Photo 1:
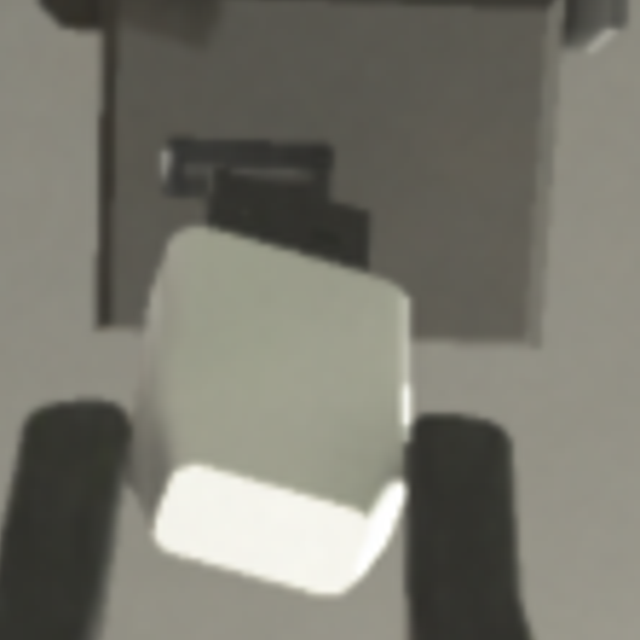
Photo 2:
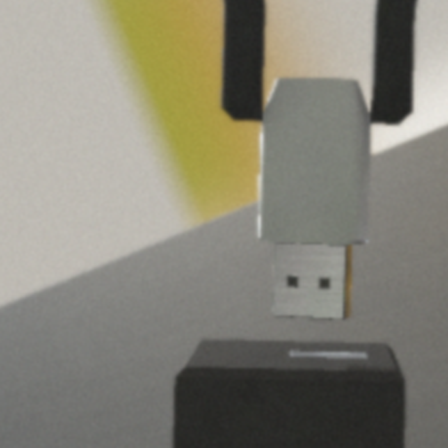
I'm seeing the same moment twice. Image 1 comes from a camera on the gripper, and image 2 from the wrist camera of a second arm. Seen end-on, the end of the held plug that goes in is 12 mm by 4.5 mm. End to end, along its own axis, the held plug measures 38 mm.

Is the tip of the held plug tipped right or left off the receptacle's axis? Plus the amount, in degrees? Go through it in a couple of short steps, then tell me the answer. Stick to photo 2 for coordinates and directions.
Tip at (311, 316)
30 mm back along its center line: (316, 130)
If it were straight, that would be at (316, 130)
The difference has a component of 0.2 px right
At about 6.18 px/mm, that's 0.2 / 6.18 = 0.0 mm
Its rear end leans asin(0.0 / 30) = 0° that way
Answer: 0°
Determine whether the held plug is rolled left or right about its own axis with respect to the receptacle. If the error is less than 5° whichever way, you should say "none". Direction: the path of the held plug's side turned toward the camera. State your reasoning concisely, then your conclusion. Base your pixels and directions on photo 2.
Across its tip, its midline runs from (276, 314) to (347, 318)
Matched to the receptacle, that would run from (274, 315) to (348, 317)
So it's rolled about 16° left
Answer: left
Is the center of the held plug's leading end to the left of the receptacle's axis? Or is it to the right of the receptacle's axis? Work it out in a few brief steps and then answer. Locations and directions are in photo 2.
Tip at (311, 316), receptacle at (328, 354)
Gap along the axis ≈ 6.0 mm
Pushed straight in, it lands at (310, 354)
Its miss has a component of 17.9 px left
Scale that way ≈ 6.22 px/mm
Offset = 17.9 / 6.22 = 2.9 mm
Answer: left
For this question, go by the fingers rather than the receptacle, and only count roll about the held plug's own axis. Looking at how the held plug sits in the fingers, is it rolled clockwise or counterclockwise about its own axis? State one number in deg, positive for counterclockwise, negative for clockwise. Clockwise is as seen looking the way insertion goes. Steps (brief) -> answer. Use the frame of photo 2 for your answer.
Across its tip, its midline runs from (276, 314) to (347, 318)
Square in the fingers, that would run from (274, 315) to (348, 317)
So it's rolled about 16° clockwise
Answer: -16
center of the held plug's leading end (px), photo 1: (284, 213)
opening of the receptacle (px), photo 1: (249, 170)
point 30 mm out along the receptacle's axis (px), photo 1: (228, 392)
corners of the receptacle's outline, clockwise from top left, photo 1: (166, 137), (334, 143), (331, 204), (164, 197)
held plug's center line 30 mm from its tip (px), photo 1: (268, 452)
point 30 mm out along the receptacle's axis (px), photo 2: (333, 167)
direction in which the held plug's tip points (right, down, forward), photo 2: [-0.03, 1.00, -0.04]
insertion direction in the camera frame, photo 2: [-0.02, 1.00, -0.02]
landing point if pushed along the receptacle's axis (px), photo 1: (287, 174)
